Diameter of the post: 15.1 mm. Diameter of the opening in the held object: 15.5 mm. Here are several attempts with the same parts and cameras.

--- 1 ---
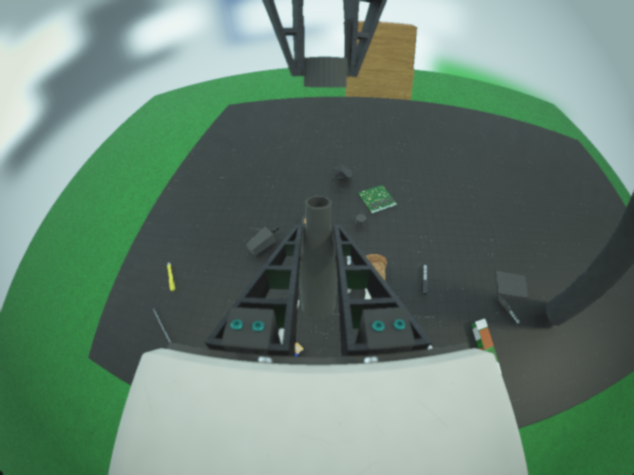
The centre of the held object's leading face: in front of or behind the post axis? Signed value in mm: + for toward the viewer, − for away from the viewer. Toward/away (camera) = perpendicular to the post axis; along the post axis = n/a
3.3
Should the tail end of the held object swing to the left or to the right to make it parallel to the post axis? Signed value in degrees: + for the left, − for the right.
0
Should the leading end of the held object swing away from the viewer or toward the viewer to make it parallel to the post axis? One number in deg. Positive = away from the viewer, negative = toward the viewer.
0
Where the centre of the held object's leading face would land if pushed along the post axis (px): (323, 204)
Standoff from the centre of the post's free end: 62.9 mm

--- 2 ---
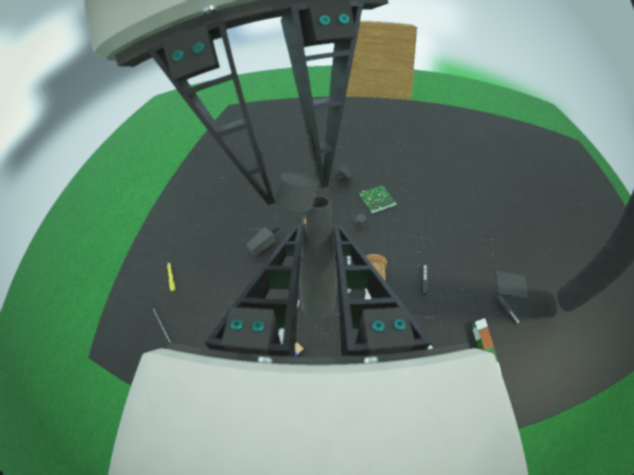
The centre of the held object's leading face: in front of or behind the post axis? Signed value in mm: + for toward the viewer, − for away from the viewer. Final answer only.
6.9
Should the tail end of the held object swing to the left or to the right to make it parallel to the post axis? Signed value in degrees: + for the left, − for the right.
13
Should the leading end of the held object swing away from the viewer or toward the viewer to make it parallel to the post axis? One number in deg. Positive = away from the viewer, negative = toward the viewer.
3
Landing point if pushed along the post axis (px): (294, 208)
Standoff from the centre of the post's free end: 3.7 mm

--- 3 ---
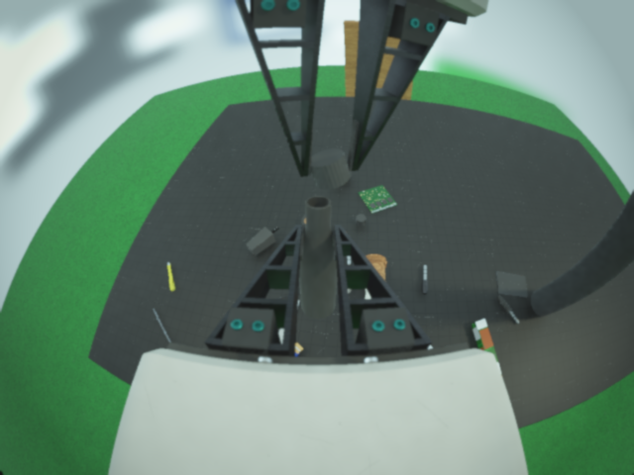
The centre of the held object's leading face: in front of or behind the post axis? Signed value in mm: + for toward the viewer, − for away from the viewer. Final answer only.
-1.4
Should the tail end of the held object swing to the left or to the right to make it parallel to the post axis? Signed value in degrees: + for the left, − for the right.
-17
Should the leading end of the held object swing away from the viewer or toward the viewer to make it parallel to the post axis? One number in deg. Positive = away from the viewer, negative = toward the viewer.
-7
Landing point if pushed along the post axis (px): (332, 201)
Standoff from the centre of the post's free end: 13.5 mm

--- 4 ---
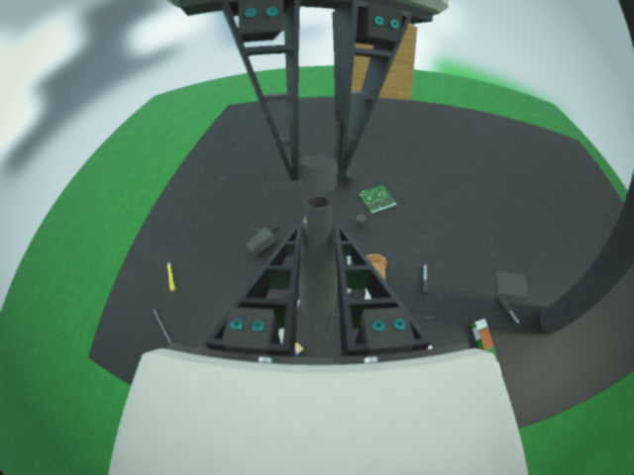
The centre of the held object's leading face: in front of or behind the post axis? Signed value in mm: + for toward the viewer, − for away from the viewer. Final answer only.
0.0
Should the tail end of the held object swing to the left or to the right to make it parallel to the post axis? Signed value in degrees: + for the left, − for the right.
0
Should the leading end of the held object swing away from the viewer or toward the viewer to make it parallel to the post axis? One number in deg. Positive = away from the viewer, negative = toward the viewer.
0
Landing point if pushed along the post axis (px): (318, 201)
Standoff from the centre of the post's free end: 10.7 mm

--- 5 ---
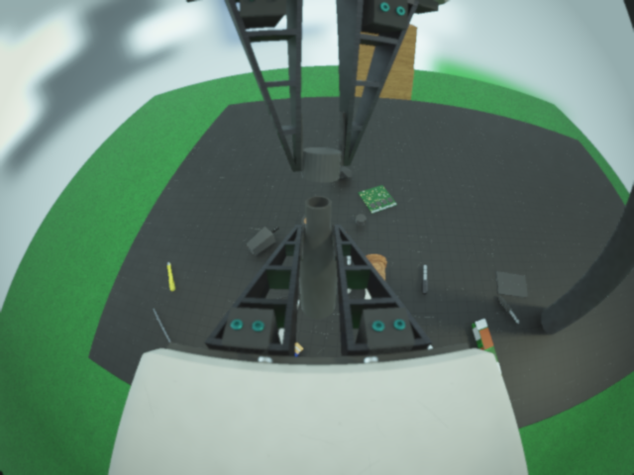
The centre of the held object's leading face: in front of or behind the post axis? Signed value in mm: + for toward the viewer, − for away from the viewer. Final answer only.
3.7
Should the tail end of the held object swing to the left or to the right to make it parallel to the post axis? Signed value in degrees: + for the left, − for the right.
3
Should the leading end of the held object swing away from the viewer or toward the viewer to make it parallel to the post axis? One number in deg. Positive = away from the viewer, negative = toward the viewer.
7
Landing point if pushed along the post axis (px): (320, 205)
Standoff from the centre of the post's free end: 17.0 mm

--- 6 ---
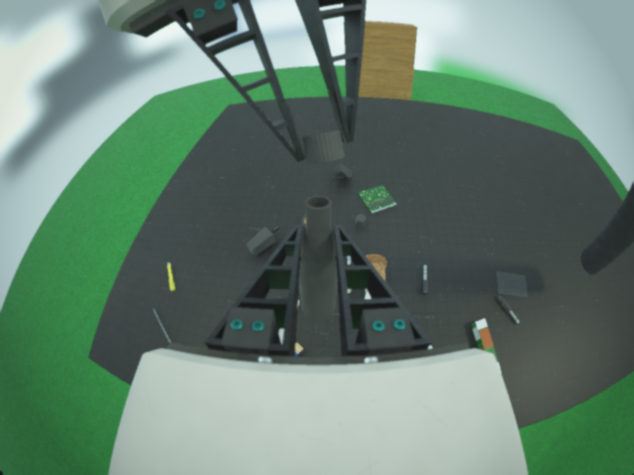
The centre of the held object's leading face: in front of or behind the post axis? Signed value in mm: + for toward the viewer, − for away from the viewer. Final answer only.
1.0
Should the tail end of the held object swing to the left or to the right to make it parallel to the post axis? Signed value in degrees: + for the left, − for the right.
-11
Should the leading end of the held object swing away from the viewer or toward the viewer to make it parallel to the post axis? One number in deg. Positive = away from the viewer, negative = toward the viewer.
14
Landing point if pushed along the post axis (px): (325, 202)
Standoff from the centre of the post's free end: 25.4 mm

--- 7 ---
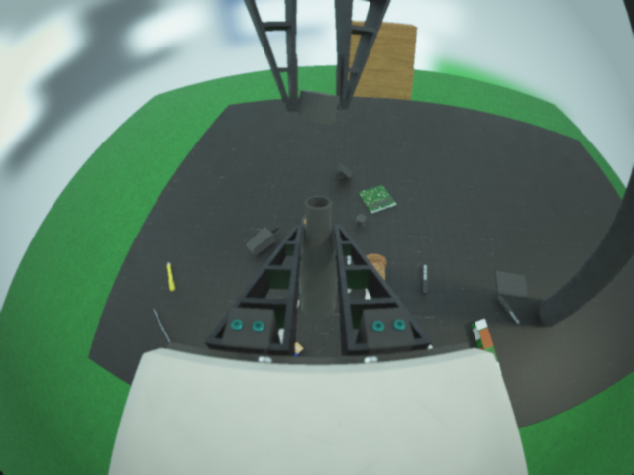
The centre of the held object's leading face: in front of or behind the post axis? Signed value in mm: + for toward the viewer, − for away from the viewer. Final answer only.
-5.4
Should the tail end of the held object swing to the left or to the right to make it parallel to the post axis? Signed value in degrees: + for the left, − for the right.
10
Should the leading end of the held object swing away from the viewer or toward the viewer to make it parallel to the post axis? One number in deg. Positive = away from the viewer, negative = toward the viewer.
1
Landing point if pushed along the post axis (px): (315, 197)
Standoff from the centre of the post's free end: 45.5 mm
